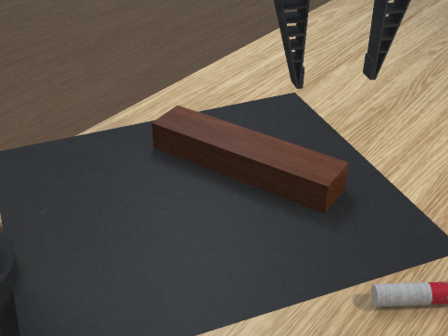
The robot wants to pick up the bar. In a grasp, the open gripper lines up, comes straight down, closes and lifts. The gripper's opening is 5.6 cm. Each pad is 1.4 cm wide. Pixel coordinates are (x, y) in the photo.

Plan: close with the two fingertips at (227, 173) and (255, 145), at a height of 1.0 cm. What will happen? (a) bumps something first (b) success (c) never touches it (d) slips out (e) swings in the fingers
b
